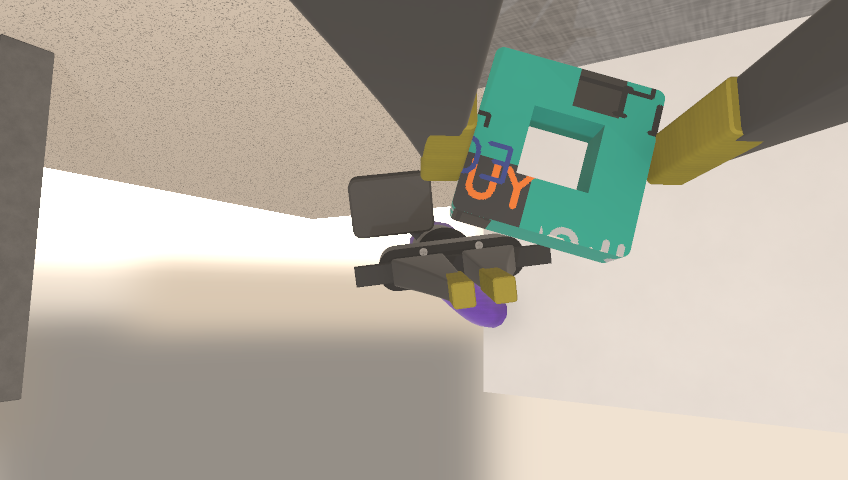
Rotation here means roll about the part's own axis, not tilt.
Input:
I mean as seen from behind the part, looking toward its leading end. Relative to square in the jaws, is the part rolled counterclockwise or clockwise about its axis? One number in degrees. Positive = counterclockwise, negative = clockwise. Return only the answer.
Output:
-15.6

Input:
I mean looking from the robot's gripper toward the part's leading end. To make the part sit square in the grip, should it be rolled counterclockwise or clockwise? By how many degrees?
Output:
15.6° counterclockwise

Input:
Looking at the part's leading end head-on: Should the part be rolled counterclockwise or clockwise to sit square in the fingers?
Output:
Clockwise
